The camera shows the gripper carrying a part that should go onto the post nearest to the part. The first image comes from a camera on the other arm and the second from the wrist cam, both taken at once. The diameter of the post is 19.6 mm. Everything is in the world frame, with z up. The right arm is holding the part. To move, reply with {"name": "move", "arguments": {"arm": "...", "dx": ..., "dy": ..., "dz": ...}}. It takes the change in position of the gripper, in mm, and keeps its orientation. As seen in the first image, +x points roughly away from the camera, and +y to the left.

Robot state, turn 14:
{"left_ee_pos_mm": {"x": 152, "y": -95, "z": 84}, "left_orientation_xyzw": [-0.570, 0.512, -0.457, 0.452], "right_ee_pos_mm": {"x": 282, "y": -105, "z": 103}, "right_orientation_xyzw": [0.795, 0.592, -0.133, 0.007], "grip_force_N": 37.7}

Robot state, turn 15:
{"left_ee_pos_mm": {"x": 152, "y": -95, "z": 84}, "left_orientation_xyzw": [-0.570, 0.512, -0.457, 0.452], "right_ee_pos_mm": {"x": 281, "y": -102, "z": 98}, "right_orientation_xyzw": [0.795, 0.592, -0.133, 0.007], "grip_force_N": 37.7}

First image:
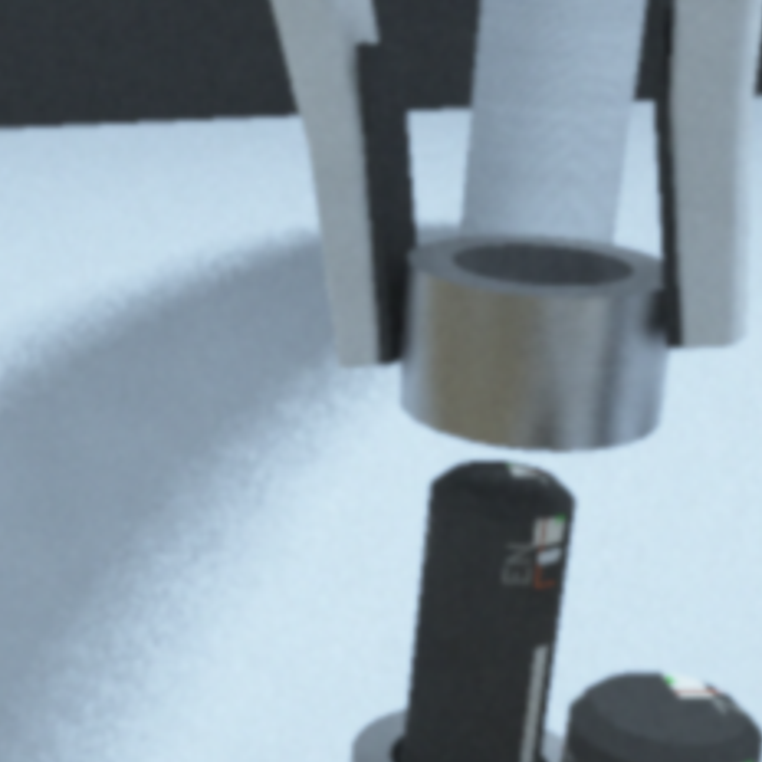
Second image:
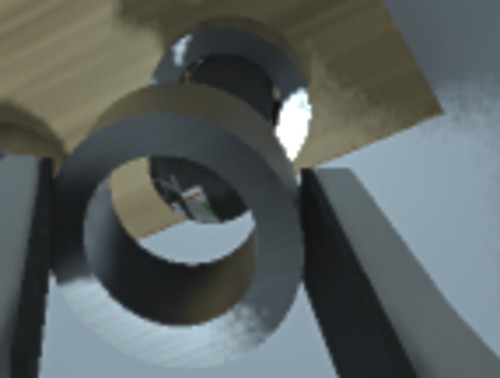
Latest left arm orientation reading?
[-0.570, 0.512, -0.457, 0.452]

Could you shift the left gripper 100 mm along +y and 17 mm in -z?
{"name": "move", "arguments": {"arm": "left", "dx": 0, "dy": 100, "dz": -17}}

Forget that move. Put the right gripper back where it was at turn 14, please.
{"name": "move", "arguments": {"arm": "right", "dx": 1, "dy": -3, "dz": 5}}
